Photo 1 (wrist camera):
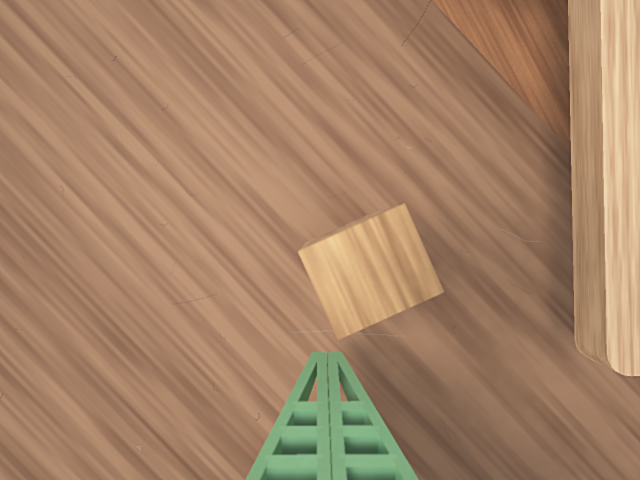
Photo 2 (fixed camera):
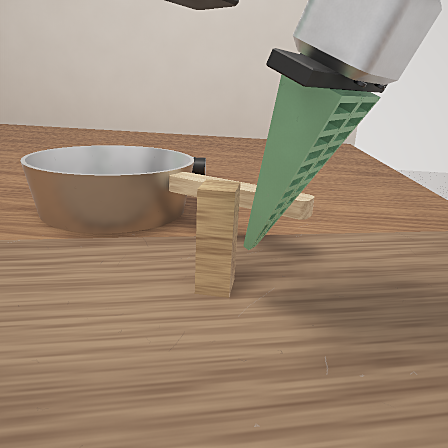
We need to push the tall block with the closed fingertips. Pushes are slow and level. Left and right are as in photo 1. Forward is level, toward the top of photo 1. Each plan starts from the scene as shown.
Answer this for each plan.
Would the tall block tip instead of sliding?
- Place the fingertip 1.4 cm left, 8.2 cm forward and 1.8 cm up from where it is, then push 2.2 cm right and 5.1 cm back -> Yes
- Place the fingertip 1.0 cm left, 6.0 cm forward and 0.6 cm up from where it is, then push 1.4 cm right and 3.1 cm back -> Yes
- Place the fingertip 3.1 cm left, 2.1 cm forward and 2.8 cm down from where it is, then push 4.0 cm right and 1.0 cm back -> No
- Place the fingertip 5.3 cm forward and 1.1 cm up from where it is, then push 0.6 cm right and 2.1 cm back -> Yes
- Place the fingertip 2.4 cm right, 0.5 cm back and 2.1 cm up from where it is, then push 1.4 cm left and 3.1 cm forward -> Yes
